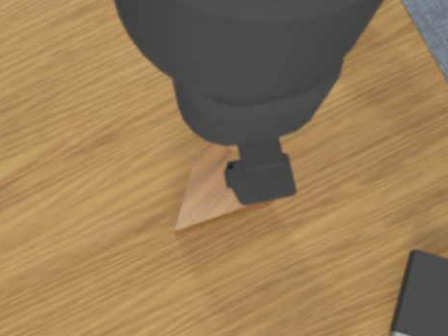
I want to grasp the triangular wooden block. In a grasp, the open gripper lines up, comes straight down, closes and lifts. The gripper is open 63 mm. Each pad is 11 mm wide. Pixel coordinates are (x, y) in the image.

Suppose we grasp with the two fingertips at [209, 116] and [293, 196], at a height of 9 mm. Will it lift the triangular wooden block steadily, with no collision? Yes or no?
No
